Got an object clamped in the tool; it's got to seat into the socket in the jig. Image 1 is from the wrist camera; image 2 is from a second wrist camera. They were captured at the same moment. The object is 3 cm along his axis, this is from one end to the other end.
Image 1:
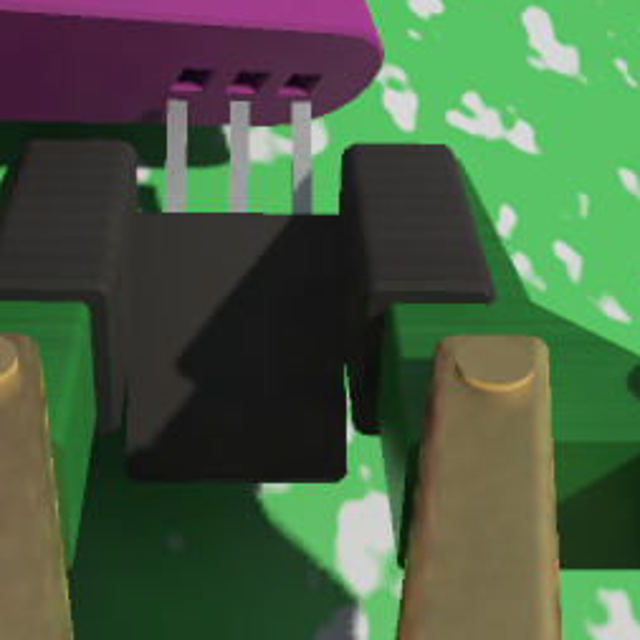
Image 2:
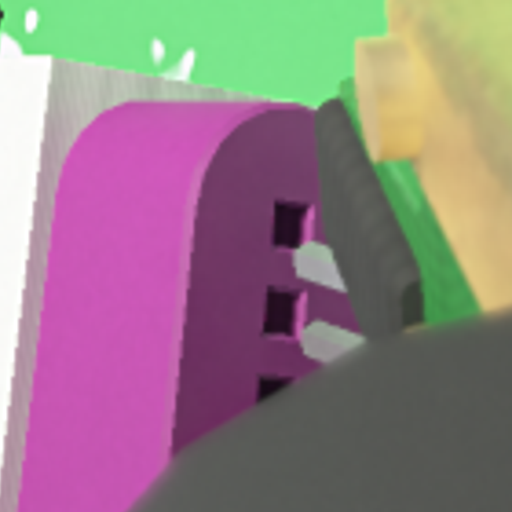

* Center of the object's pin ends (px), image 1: (239, 104)
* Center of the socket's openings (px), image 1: (248, 82)
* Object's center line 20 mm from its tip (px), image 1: (237, 346)
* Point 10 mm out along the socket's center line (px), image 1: (280, 186)
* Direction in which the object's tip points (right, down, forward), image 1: [0.00, -0.96, 0.29]
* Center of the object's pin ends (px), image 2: (310, 337)
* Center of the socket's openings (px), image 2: (284, 314)
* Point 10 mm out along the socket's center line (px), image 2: (397, 334)
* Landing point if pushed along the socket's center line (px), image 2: (291, 333)
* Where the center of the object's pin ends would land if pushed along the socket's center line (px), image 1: (234, 86)

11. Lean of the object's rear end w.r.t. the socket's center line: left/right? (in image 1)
Left

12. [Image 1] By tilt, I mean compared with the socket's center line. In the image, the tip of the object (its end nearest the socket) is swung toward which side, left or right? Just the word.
right

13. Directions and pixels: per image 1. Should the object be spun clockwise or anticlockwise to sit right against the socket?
clockwise

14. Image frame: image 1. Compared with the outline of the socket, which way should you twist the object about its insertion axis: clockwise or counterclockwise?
Twist it clockwise.

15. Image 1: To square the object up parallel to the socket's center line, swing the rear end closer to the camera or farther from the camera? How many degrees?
8° closer

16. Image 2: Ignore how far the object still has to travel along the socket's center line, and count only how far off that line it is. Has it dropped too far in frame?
Yes

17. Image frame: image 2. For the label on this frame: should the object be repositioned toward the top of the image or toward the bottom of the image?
Top

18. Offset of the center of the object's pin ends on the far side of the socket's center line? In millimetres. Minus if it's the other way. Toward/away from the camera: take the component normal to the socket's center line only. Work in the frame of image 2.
0.7

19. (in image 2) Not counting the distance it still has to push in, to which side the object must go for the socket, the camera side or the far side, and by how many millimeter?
To the camera side, 0.7 mm.
